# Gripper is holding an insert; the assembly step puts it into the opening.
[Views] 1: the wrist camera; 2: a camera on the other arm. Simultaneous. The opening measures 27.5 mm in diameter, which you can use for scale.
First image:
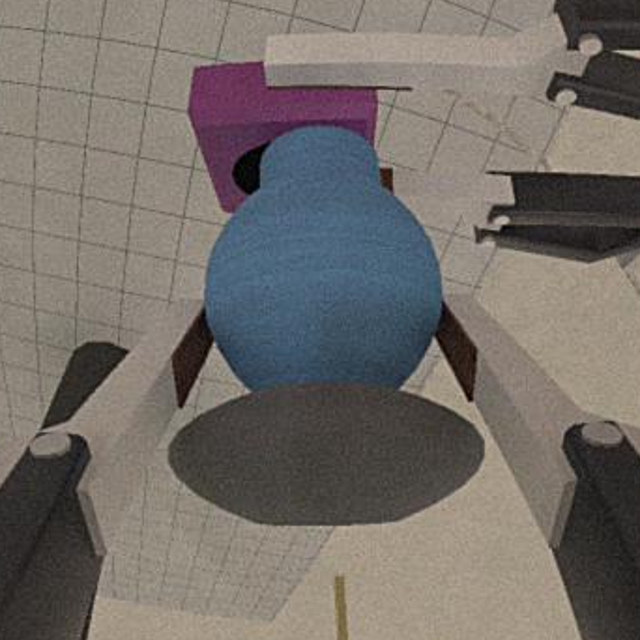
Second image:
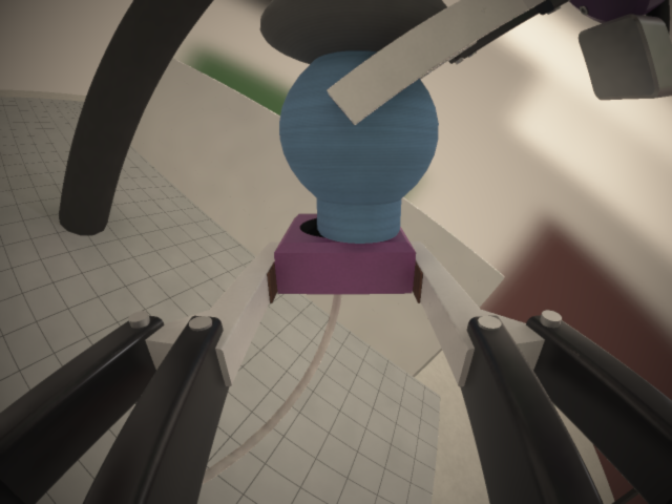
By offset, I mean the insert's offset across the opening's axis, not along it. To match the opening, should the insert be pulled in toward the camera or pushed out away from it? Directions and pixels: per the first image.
Pushed out
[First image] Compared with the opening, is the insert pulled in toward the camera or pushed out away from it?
Pulled in
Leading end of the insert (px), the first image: (319, 160)
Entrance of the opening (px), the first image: (290, 175)
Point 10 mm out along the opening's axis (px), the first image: (290, 211)
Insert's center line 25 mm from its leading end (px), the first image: (322, 260)
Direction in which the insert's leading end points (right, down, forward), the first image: [-0.01, -0.94, 0.33]
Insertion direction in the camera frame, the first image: [-0.01, -0.94, 0.33]
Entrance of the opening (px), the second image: (339, 225)
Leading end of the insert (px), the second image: (358, 230)
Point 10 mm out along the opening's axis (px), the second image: (339, 197)
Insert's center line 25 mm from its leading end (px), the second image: (359, 151)
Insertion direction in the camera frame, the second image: [0.01, 0.93, 0.36]
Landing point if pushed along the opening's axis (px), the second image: (358, 231)
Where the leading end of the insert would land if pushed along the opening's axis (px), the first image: (319, 158)
